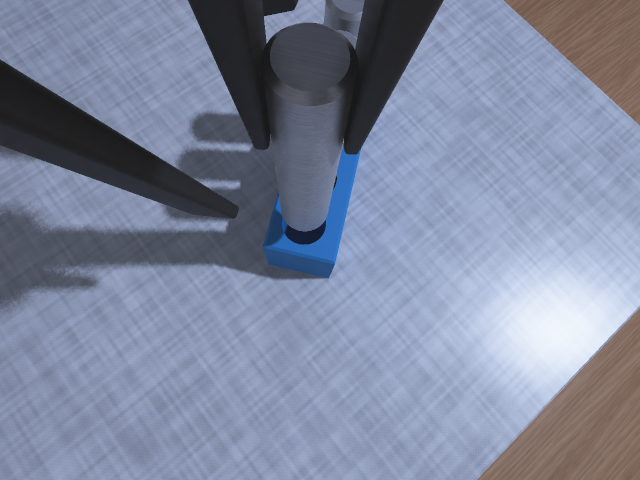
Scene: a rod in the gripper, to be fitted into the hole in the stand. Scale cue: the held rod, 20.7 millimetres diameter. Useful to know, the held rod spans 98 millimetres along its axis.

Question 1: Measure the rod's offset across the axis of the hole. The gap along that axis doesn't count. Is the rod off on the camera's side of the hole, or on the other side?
the camera's side
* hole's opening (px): (304, 223)
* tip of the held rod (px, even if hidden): (304, 210)
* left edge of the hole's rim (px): (281, 222)
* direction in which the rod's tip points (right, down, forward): [-0.05, 0.25, 0.97]
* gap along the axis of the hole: 24.2 mm
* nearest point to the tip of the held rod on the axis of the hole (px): (304, 207)
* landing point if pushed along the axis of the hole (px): (303, 226)
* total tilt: 0.4°
